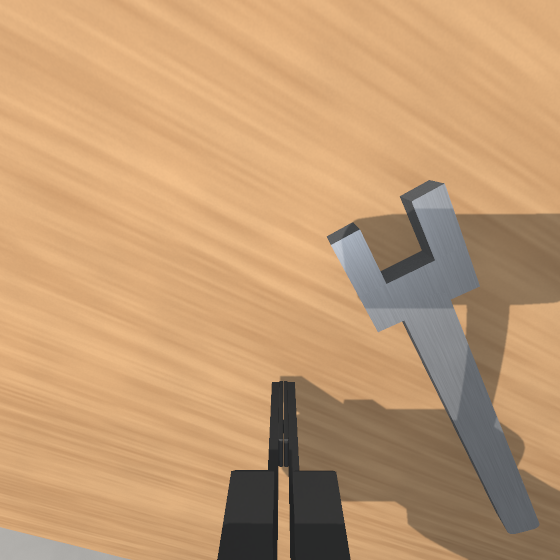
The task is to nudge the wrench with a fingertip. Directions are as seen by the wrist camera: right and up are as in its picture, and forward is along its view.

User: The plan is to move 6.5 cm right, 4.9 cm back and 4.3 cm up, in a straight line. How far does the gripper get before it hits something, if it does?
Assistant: All the way

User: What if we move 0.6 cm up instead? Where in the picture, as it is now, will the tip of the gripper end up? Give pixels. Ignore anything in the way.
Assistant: (283, 379)

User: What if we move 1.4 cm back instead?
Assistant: (283, 406)
